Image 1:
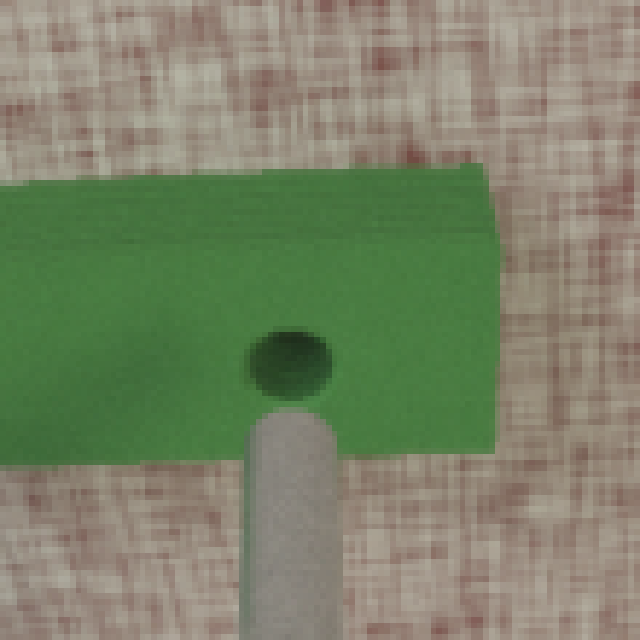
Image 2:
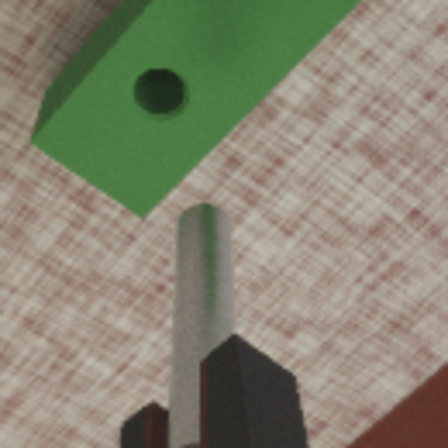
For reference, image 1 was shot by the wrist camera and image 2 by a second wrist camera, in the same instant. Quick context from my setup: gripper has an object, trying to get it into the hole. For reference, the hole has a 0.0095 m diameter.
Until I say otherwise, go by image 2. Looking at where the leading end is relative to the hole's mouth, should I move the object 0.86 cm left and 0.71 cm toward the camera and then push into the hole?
Yes. It's already straight, so go ahead.
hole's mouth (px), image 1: (291, 370)
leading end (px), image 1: (290, 449)
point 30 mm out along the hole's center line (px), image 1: (291, 535)
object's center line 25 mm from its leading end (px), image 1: (290, 624)
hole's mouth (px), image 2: (158, 94)
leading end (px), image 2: (204, 227)
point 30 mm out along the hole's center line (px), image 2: (151, 183)
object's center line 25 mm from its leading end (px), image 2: (203, 330)
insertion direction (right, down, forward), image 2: [0.00, -0.64, 0.77]
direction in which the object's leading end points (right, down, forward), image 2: [0.00, -0.64, 0.77]
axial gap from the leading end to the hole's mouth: 3.11 cm
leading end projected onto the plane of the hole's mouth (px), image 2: (204, 130)
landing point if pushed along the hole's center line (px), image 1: (290, 285)
